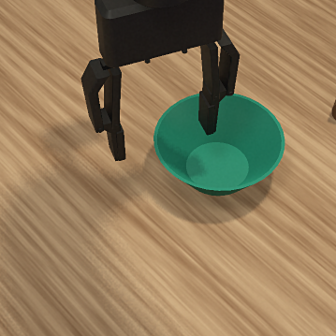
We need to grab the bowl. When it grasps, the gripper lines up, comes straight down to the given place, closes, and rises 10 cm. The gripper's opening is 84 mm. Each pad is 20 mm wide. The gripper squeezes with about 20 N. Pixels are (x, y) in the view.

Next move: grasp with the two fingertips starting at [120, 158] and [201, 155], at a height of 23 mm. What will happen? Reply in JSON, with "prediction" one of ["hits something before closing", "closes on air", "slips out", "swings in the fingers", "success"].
{"prediction": "swings in the fingers"}
